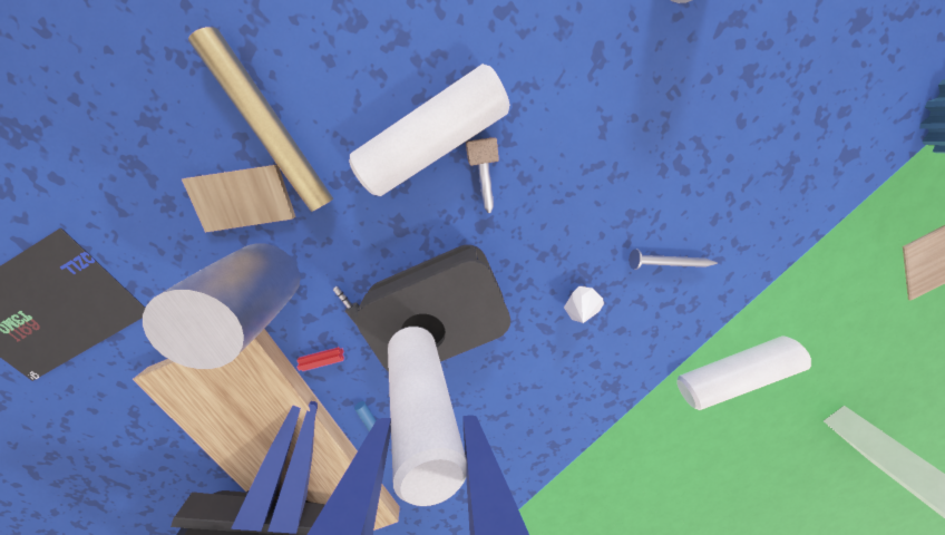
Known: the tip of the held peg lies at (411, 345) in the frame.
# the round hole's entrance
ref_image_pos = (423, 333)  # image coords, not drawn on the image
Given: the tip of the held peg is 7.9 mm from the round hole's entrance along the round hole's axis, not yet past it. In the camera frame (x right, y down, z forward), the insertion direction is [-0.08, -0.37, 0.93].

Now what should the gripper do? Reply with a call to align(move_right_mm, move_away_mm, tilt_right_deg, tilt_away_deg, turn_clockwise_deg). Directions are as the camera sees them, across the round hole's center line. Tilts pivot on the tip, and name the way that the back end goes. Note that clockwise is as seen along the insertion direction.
align(4.9, -2.1, -10, 2, 0)
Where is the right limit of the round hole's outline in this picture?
(445, 335)
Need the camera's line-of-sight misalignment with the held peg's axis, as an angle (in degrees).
33
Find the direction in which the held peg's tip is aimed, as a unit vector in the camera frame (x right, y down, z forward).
[-0.25, -0.35, 0.90]
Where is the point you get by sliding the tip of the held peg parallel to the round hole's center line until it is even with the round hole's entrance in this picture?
(412, 335)
